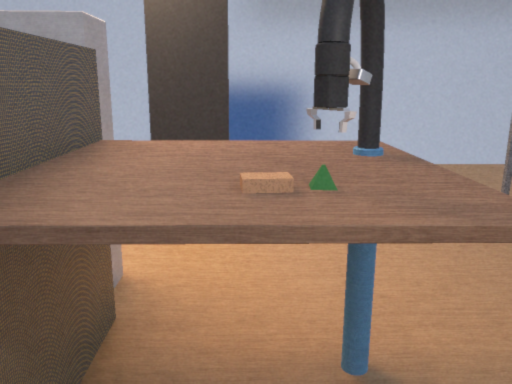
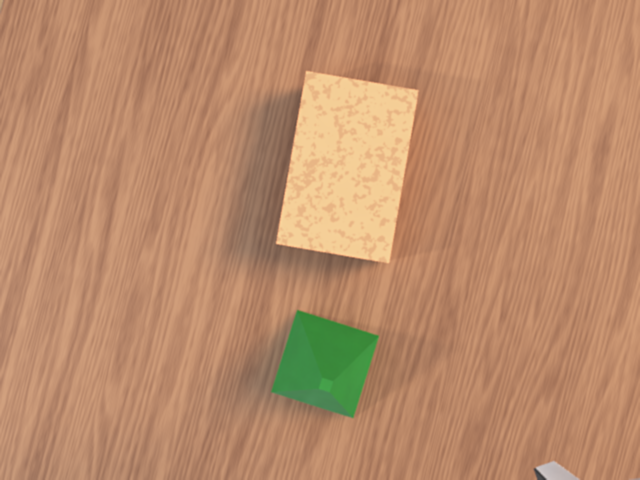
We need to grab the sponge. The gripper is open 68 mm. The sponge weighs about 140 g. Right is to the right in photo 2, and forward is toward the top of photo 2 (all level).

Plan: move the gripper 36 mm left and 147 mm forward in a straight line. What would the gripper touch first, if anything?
Nothing
